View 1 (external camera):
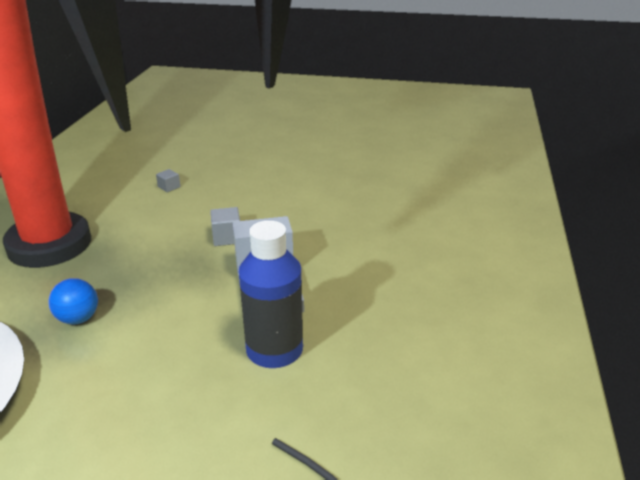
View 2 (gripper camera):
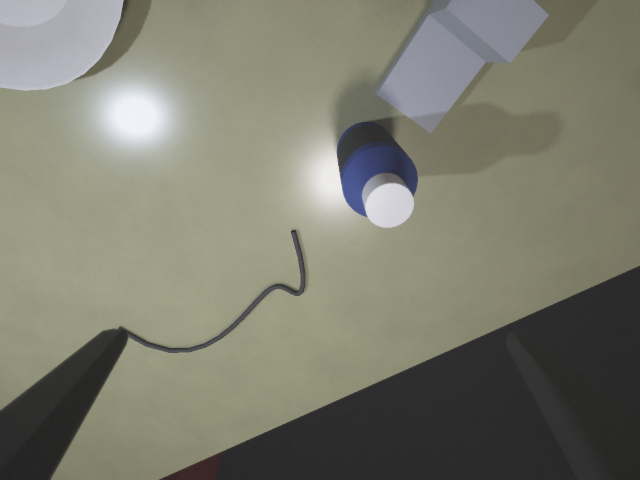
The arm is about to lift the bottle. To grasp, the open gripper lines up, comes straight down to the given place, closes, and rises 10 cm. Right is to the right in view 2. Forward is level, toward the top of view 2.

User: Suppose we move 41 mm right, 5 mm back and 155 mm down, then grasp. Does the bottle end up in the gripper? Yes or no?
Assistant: Yes

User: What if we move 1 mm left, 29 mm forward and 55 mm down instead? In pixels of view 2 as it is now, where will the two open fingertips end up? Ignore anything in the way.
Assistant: [175, 174] and [454, 177]

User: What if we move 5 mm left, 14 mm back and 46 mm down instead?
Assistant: [179, 278] and [434, 281]

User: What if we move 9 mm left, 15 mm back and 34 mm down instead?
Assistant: [158, 297] and [432, 300]

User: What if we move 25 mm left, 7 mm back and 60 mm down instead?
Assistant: [142, 247] and [381, 249]

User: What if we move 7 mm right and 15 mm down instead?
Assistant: [172, 298] and [505, 301]

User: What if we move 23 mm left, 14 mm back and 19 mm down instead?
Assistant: [99, 324] and [404, 327]

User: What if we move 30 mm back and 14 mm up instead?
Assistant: [130, 445] and [503, 447]
